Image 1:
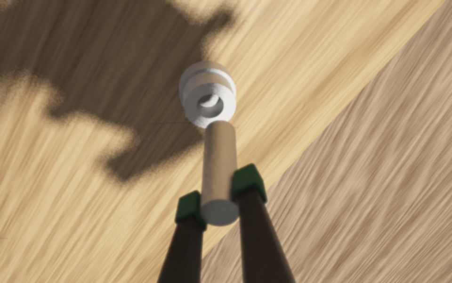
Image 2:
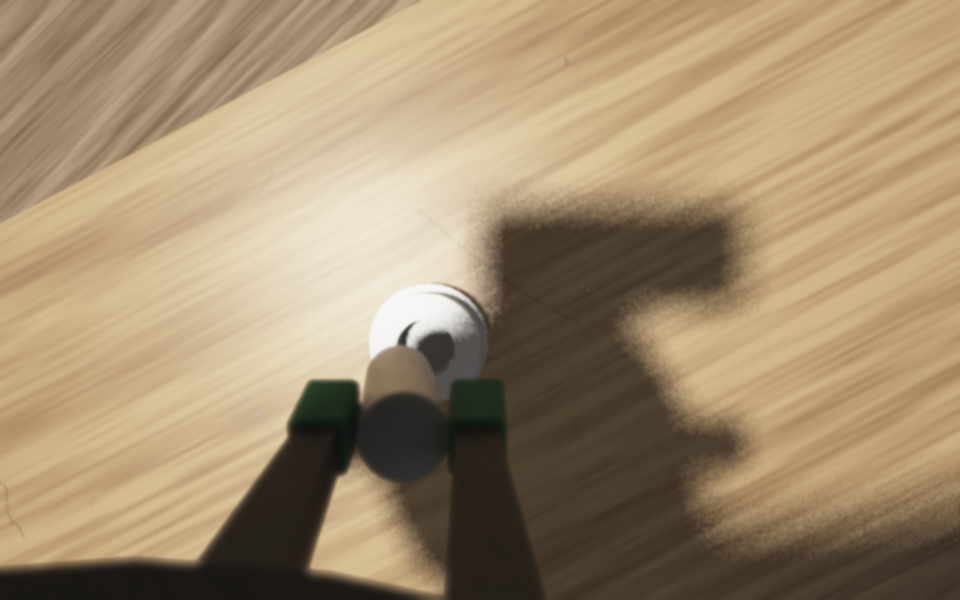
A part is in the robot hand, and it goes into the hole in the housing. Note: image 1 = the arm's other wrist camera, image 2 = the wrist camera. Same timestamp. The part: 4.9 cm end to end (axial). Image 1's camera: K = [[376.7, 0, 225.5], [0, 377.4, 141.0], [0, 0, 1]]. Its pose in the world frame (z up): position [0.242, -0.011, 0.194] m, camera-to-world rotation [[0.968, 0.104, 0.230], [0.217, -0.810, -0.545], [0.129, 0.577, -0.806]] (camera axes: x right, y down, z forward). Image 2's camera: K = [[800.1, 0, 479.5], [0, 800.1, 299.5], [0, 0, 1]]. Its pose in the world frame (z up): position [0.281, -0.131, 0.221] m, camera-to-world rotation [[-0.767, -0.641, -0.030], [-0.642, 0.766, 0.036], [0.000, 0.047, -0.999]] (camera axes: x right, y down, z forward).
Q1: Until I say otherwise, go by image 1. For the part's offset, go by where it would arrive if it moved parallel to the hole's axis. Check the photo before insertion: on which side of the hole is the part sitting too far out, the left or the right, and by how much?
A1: The right, 2.2 mm

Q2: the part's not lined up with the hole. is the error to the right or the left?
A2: to the right

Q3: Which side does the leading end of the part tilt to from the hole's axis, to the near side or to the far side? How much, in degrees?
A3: 0 degrees

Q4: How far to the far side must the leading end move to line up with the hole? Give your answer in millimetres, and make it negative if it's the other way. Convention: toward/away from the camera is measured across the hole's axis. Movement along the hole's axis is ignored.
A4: +3.8

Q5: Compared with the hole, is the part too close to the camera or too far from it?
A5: Too close

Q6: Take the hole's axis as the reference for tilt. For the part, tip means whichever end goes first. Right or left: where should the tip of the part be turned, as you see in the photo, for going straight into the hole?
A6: left

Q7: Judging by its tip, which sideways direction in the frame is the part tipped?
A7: Right
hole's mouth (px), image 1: (210, 106)
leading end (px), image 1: (220, 132)
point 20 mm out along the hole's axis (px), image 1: (214, 127)
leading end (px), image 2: (399, 378)
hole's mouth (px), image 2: (425, 348)
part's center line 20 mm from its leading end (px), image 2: (400, 397)
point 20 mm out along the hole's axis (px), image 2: (419, 358)
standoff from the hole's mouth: 31.0 mm
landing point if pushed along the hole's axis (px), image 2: (411, 360)
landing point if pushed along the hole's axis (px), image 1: (213, 99)

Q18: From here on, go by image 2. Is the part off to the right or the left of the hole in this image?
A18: The left

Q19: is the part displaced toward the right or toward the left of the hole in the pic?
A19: toward the left
